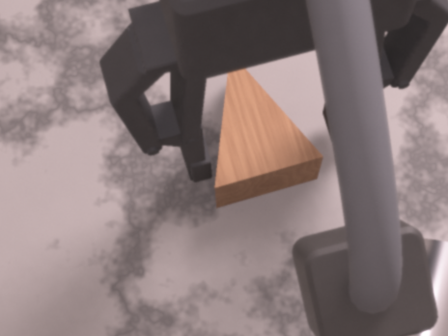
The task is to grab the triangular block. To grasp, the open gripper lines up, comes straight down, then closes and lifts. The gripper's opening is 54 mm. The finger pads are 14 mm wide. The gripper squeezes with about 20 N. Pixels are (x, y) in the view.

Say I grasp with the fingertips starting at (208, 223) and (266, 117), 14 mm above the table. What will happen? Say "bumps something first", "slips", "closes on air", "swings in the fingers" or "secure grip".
bumps something first
